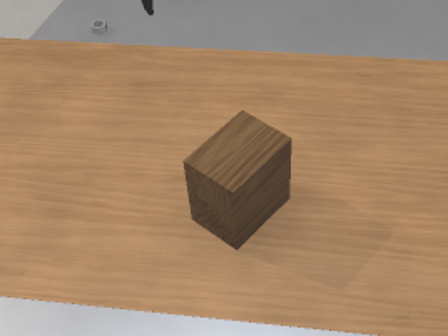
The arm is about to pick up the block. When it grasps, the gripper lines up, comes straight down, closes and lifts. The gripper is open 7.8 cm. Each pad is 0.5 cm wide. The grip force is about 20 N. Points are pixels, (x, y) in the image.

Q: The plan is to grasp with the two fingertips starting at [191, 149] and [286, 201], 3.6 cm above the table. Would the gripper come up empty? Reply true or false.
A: false
